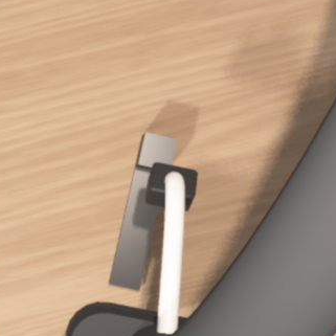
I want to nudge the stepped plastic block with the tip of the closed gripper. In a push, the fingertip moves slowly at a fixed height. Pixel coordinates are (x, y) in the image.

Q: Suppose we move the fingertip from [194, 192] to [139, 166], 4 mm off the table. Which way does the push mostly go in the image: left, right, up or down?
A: left

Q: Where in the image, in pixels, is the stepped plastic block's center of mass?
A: [146, 191]

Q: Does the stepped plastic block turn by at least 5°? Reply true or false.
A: true
